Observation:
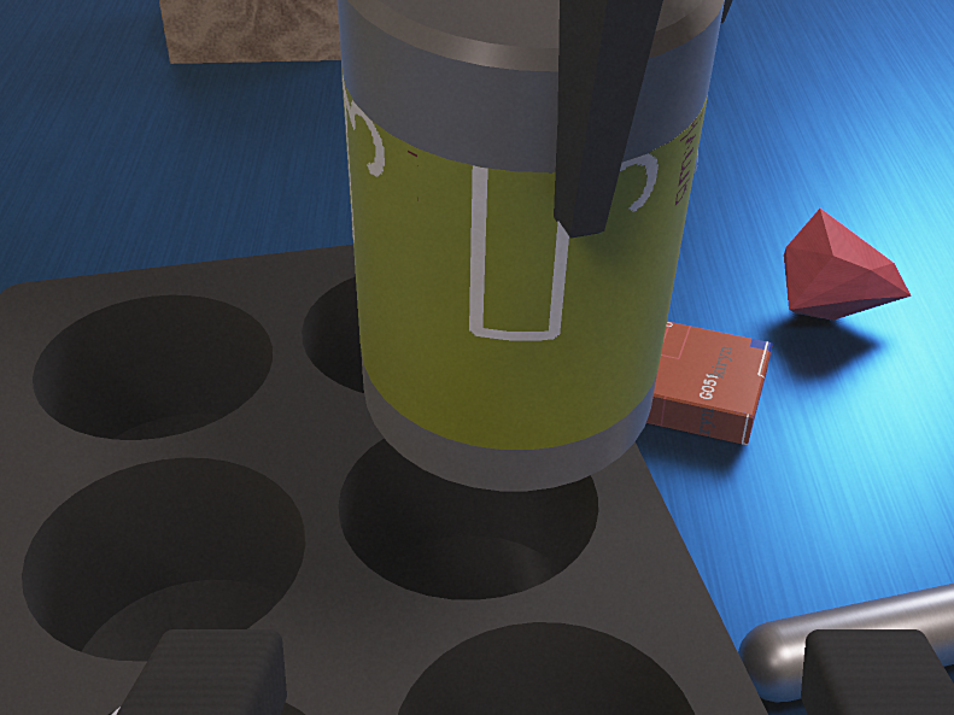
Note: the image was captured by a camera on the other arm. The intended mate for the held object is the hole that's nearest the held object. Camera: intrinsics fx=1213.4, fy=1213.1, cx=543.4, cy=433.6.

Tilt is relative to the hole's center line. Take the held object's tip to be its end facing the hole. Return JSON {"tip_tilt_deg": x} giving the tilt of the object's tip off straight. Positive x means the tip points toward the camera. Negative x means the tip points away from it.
{"tip_tilt_deg": -5}
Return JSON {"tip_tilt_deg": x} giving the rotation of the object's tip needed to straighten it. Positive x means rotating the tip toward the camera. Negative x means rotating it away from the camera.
{"tip_tilt_deg": 5}
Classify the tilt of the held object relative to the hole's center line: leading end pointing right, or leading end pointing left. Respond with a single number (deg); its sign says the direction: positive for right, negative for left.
-1
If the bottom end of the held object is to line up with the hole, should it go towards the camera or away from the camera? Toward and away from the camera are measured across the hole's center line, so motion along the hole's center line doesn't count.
away
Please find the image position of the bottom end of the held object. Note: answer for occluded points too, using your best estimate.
(508, 388)
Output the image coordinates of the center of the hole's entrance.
(469, 500)
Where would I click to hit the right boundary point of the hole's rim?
(598, 501)
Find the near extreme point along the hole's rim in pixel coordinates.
(466, 599)
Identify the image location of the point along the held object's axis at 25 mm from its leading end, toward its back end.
(514, 286)
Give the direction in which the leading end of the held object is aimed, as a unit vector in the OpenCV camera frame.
[-0.06, 0.68, 0.73]
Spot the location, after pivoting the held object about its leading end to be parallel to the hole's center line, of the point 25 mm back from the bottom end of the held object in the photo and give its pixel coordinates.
(511, 277)
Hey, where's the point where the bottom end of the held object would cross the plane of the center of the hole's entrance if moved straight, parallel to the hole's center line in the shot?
(505, 532)
